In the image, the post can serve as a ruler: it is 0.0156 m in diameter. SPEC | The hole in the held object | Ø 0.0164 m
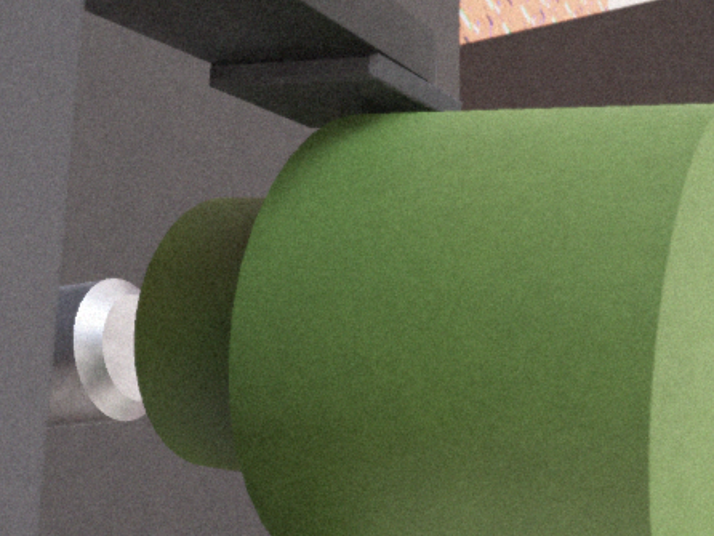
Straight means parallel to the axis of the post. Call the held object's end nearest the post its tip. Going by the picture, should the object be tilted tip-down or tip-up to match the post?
tip-down
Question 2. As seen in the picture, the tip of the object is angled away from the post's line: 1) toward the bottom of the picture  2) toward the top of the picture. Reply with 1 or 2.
2
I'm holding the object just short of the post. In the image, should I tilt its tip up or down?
Down
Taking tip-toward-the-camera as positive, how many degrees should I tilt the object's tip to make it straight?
5 degrees
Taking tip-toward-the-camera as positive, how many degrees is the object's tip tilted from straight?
-5 degrees
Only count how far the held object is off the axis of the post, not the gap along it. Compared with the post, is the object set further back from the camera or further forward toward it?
Further forward
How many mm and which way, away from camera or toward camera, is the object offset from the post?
5.2 mm toward the camera.
